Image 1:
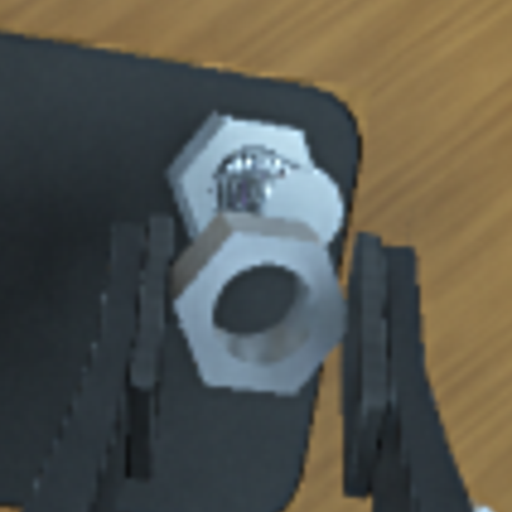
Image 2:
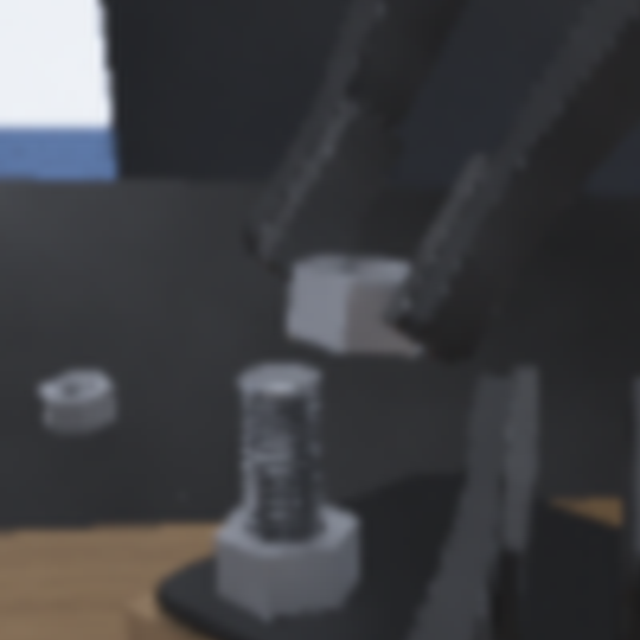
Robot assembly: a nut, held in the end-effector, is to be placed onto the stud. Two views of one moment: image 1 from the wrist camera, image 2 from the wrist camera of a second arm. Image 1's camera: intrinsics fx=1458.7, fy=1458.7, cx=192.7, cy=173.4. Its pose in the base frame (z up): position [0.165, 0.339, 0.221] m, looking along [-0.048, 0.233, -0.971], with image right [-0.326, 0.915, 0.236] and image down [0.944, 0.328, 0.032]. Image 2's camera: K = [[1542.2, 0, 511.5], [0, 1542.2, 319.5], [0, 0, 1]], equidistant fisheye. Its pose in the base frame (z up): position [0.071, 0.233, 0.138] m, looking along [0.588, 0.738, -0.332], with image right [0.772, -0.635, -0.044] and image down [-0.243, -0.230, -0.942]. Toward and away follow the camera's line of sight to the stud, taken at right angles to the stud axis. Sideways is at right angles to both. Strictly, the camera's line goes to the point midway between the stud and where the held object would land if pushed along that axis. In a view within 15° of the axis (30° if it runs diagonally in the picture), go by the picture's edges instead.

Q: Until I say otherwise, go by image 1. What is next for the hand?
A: Tilt the nut's rear end 9° toward the top of the picture, pivoting on its leading end. Shift the nut 9.9 mm toward the top of the picture and 2.5 mm to the far side. Then push it straight on.
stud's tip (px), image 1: (302, 212)
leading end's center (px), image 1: (248, 287)
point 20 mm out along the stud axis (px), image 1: (365, 240)
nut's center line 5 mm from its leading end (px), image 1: (257, 303)
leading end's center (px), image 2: (359, 338)
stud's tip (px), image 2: (279, 375)
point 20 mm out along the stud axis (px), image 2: (273, 216)
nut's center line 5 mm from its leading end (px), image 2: (364, 298)
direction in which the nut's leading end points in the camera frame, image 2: [-0.13, 0.97, 0.20]
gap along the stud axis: 4.1 mm
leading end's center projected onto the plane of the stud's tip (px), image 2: (360, 369)
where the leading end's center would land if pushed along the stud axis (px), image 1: (238, 280)
